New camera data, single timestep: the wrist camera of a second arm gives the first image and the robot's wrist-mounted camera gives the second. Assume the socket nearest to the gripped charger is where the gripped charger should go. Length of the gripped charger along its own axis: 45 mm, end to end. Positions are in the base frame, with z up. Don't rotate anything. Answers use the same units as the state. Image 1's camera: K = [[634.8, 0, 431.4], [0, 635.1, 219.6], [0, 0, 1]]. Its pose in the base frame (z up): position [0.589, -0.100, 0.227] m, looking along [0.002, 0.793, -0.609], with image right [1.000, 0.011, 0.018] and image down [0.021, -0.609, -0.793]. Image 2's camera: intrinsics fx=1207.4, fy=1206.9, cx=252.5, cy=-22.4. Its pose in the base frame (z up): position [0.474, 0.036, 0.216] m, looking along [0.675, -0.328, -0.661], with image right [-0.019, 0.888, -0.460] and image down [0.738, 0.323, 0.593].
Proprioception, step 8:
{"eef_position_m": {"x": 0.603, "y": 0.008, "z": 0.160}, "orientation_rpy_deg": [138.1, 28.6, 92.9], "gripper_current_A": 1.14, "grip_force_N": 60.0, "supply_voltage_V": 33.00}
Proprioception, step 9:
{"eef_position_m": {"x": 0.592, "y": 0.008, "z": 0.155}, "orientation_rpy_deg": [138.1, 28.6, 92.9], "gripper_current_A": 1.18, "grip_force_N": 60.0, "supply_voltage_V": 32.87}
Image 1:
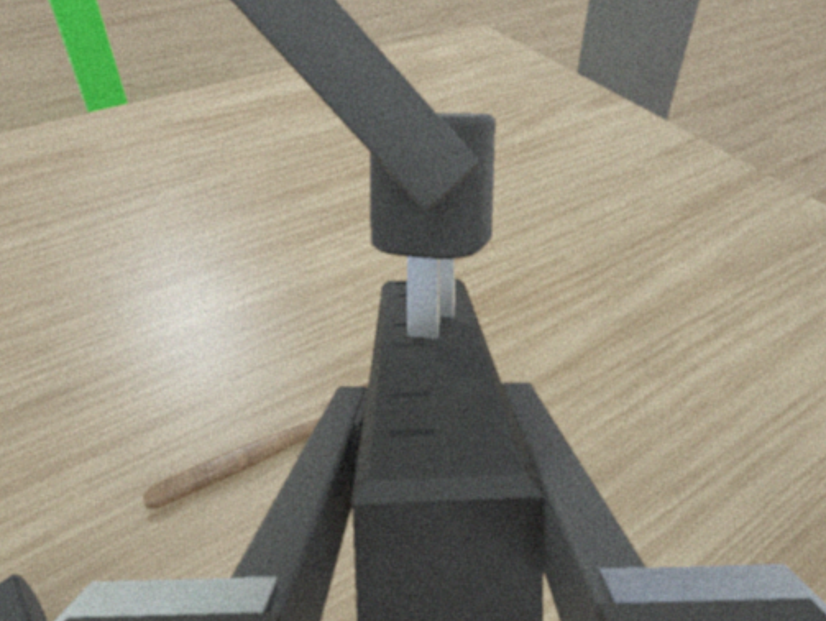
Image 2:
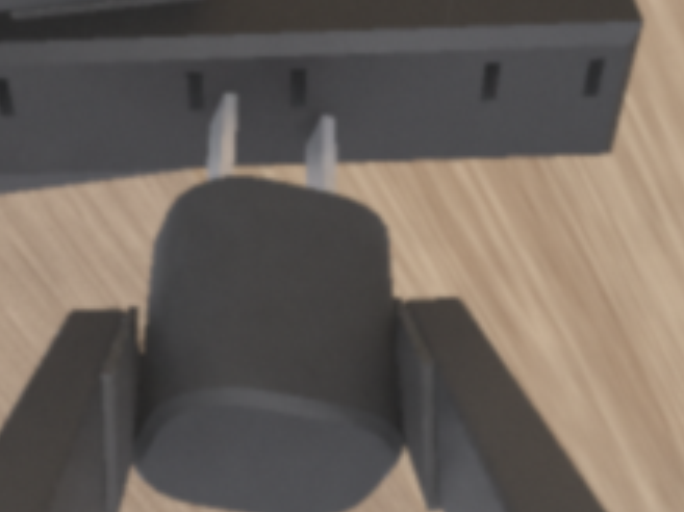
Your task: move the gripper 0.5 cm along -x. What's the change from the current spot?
{"x": -0.005, "y": 0.000, "z": 0.000}
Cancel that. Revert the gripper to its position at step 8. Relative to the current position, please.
{"x": 0.011, "y": 0.000, "z": 0.005}
